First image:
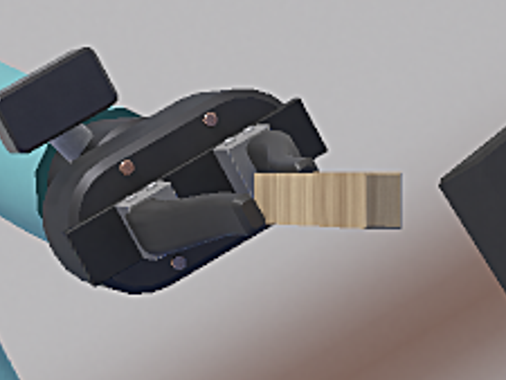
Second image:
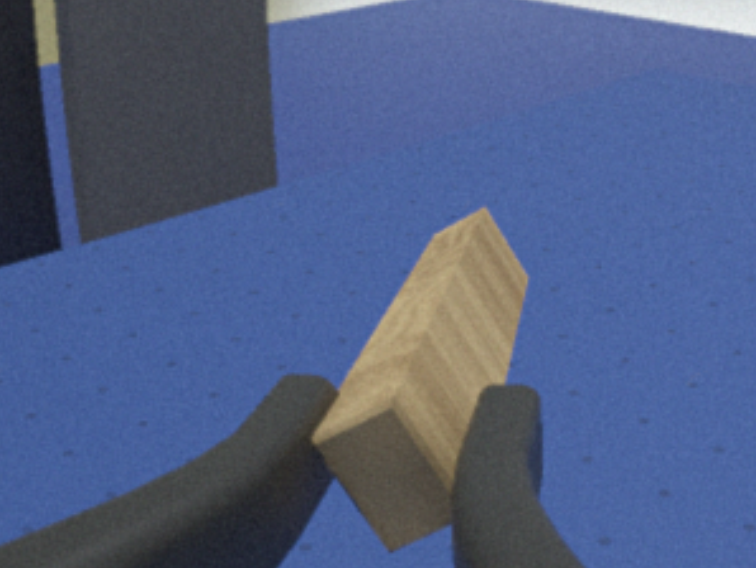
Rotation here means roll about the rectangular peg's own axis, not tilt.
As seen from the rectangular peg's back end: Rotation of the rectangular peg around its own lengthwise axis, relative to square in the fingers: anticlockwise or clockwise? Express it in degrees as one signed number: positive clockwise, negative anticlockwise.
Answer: -30
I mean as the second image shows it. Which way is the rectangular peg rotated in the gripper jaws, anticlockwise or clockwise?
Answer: Anticlockwise
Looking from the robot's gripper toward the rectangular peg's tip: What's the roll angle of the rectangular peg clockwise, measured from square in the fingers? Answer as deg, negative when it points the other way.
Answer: -30
